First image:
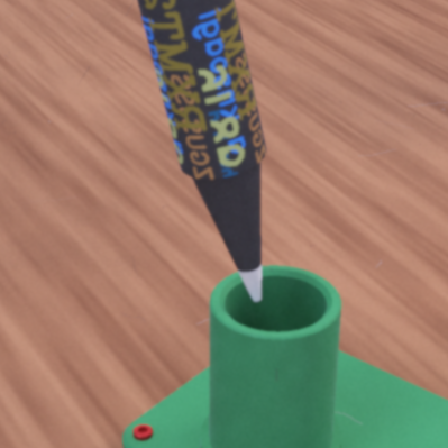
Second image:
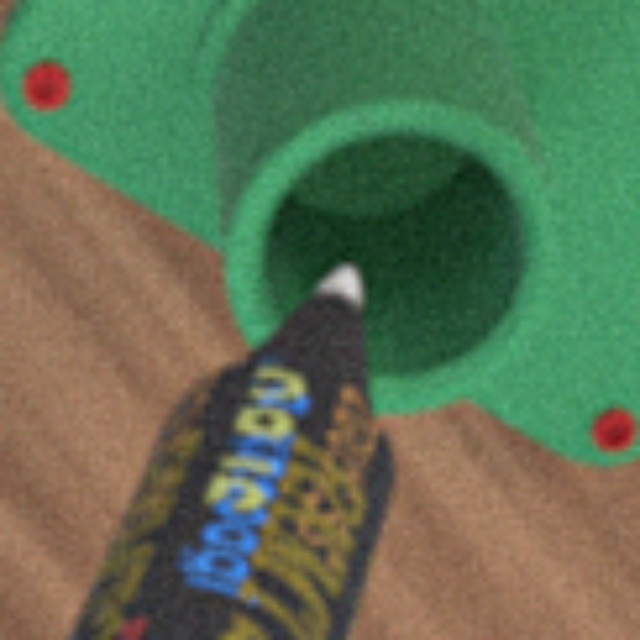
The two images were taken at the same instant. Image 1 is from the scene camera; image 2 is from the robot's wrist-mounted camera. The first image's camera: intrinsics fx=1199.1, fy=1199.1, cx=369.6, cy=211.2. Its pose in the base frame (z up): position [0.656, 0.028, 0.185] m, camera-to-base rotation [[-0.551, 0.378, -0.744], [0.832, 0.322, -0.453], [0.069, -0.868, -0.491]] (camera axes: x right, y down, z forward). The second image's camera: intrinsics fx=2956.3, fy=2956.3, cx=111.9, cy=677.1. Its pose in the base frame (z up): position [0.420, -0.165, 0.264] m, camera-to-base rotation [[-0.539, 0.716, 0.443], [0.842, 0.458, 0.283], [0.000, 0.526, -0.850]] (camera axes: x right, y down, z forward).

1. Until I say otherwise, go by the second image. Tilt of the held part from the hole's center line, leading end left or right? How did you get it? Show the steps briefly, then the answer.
Leading end at (347, 277)
50 mm back along its center line: (232, 585)
If it were straight, that would be at (398, 590)
The difference has a component of 162.3 px left
At about 15.25 px/mm, that's 162.3 / 15.25 = 10.6 mm
Its rear end leans asin(10.6 / 50) = 12° that way, so its leading end points right
Answer: right
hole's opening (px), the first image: (276, 299)
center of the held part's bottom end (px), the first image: (257, 299)
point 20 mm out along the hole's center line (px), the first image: (279, 215)
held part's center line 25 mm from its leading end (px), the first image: (232, 193)
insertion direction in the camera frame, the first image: [-0.07, 0.87, 0.49]
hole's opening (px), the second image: (395, 264)
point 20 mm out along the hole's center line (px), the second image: (417, 374)
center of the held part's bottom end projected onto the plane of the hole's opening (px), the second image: (346, 275)
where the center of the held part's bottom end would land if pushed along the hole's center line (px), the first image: (257, 300)
